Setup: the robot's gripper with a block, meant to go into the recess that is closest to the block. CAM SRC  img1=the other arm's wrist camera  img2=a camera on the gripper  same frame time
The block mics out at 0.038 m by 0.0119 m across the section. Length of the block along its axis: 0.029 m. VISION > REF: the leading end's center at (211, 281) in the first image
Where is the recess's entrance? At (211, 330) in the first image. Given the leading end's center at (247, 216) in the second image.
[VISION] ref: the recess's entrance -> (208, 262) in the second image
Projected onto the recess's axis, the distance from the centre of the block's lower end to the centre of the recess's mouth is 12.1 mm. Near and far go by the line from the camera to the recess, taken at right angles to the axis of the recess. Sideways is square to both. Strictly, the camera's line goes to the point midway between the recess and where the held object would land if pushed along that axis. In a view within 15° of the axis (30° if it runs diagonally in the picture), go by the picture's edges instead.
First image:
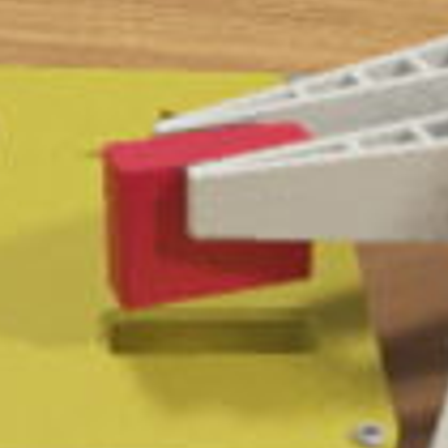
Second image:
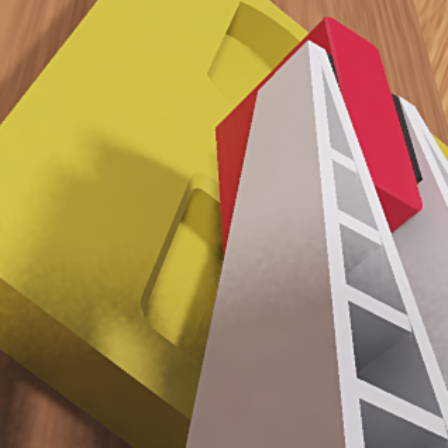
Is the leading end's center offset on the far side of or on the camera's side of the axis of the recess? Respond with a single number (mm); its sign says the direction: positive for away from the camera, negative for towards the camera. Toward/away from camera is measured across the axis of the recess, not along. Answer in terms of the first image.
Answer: -1.2

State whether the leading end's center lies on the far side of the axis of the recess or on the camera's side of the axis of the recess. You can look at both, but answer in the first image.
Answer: camera's side

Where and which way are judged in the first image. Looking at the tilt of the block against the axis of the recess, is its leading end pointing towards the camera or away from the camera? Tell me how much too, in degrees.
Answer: towards, 0.6 deg

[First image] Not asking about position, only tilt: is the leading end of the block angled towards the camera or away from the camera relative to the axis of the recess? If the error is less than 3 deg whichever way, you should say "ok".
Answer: ok

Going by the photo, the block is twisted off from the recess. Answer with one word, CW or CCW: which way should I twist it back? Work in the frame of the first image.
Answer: CW

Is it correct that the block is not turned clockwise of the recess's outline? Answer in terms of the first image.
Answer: Yes

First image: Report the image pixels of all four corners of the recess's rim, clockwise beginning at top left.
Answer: (109, 312), (307, 311), (313, 347), (107, 350)

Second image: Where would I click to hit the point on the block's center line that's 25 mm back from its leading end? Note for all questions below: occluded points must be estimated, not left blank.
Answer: (353, 119)

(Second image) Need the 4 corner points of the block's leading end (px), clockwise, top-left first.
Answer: (215, 126), (264, 154), (284, 320), (226, 291)

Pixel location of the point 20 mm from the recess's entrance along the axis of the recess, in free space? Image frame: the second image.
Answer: (284, 191)

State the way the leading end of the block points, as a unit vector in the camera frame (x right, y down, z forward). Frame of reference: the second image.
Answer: [-0.58, 0.62, 0.52]

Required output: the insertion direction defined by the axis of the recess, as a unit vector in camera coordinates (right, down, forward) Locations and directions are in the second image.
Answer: [-0.57, 0.63, 0.53]

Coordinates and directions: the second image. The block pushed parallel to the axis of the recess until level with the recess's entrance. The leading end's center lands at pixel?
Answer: (202, 257)

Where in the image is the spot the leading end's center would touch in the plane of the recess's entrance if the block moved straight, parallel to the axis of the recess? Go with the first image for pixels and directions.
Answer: (211, 333)
